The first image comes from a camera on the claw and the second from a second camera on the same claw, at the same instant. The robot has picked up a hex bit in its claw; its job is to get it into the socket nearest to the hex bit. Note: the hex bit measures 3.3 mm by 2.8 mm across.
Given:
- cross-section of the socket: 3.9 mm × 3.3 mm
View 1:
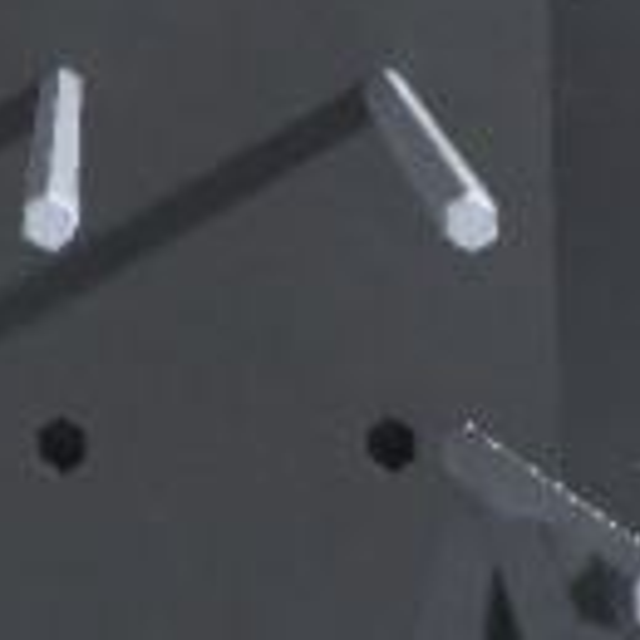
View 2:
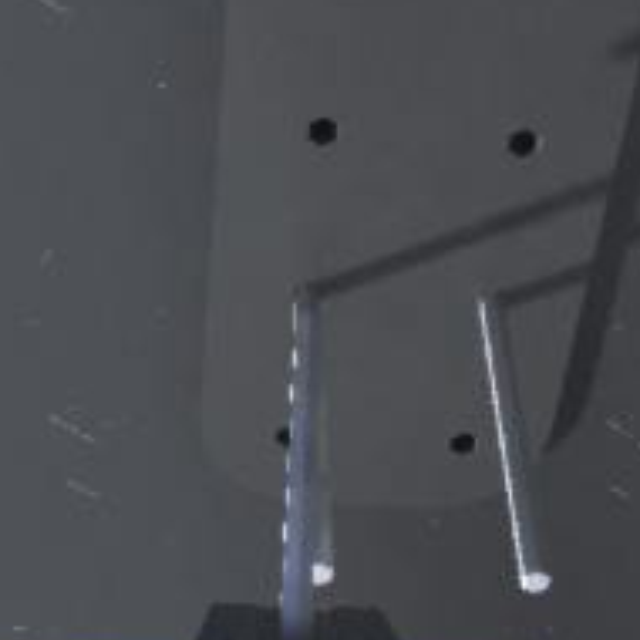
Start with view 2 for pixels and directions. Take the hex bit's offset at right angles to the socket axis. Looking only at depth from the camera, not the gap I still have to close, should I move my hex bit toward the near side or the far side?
Toward the near side.

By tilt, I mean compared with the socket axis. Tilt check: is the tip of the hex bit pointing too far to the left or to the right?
right

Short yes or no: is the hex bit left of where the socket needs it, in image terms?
Yes

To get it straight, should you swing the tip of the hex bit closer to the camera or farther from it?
farther

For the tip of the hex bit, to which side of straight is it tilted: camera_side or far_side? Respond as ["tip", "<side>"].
["tip", "camera_side"]
